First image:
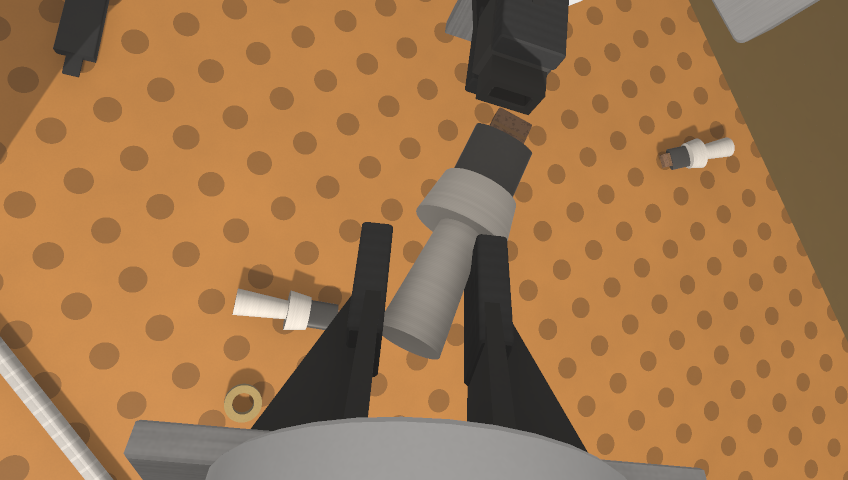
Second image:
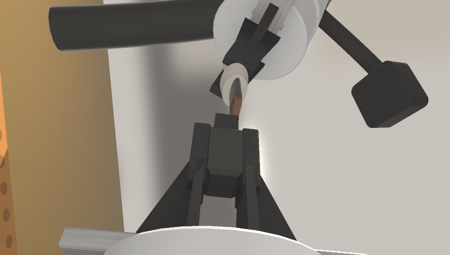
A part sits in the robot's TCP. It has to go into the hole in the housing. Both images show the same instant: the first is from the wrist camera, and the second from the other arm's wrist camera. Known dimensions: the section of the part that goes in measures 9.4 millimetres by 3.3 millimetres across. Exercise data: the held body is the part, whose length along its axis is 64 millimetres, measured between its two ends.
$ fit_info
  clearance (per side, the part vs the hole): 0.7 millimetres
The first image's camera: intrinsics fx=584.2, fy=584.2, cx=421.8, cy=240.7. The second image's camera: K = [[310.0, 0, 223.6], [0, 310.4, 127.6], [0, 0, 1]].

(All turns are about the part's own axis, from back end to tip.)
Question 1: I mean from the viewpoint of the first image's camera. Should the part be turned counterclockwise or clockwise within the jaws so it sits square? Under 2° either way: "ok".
Counterclockwise
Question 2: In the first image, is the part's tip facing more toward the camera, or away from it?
Away
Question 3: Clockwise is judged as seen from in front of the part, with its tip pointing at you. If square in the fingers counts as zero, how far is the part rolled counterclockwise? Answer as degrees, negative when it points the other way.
9
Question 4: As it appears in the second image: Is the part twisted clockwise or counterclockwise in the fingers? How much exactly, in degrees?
Counterclockwise, 9°
